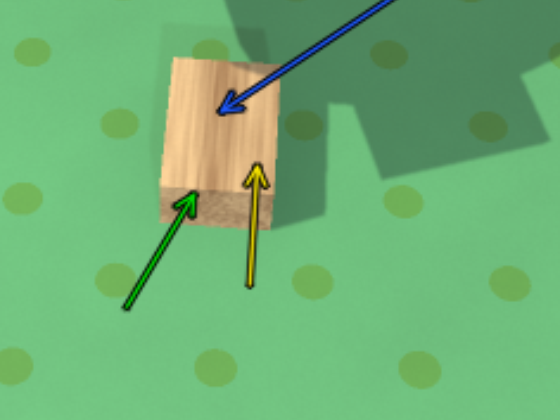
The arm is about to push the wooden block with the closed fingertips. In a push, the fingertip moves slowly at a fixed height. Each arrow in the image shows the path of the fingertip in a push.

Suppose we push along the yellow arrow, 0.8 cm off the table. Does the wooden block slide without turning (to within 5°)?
No.
